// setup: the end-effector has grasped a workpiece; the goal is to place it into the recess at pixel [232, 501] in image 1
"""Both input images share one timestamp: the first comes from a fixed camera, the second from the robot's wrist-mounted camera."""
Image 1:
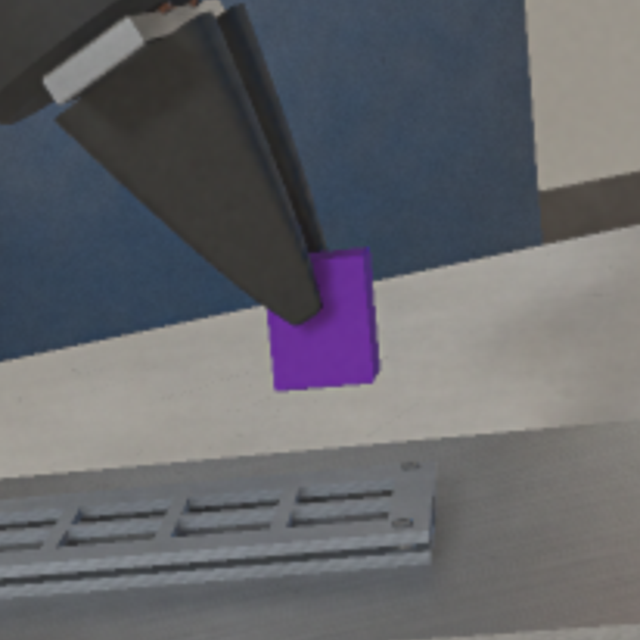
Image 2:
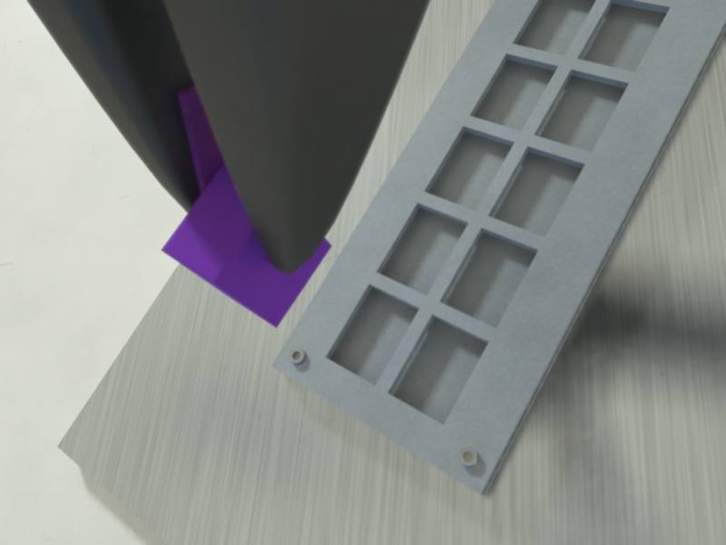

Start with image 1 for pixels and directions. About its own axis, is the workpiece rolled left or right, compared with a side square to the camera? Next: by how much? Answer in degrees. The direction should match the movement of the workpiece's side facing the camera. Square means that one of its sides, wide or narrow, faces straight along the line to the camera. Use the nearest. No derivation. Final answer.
8 degrees left

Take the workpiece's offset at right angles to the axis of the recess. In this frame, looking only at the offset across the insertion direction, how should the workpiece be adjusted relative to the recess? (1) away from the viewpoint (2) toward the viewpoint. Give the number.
1

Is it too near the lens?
Yes

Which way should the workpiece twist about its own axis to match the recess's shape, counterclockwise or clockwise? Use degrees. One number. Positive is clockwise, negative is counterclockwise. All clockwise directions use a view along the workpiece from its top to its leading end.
-3

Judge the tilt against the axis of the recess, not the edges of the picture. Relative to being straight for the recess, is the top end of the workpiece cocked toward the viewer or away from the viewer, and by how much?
Away from the viewer, 2°

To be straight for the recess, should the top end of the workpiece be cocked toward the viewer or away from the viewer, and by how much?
Toward the viewer, 2°
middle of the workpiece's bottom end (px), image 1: [328, 382]
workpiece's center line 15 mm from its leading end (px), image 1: [321, 309]
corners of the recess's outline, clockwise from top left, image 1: [188, 497], [282, 488], [277, 506], [180, 514]
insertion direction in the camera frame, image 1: [0.14, 0.94, 0.31]
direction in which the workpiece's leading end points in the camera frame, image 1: [0.13, 0.95, 0.27]
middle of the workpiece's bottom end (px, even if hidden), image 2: [280, 272]
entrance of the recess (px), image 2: [488, 276]
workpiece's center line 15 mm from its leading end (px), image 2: [248, 243]
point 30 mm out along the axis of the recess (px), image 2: [467, 219]
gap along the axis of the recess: 31 mm
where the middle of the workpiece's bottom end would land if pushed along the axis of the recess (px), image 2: [333, 318]
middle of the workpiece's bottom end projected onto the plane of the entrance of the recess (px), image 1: [342, 527]
